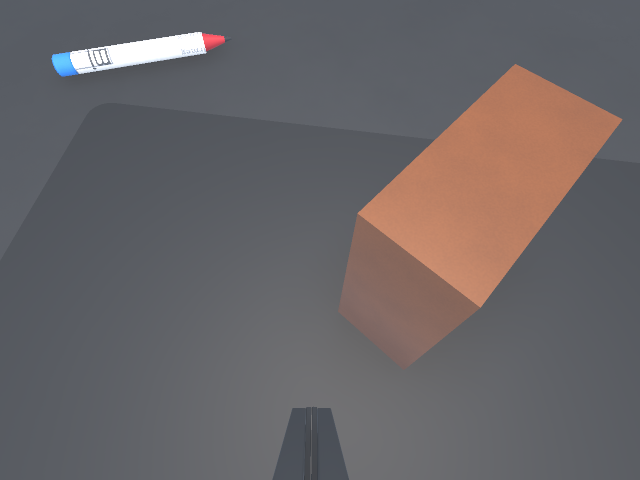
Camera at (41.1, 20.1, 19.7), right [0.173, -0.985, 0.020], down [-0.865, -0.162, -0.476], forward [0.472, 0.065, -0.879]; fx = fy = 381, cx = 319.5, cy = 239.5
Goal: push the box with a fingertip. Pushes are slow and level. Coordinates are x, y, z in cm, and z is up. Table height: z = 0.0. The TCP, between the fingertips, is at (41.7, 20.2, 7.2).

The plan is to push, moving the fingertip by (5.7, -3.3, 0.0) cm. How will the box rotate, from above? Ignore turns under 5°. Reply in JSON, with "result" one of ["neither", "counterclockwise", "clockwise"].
{"result": "neither"}
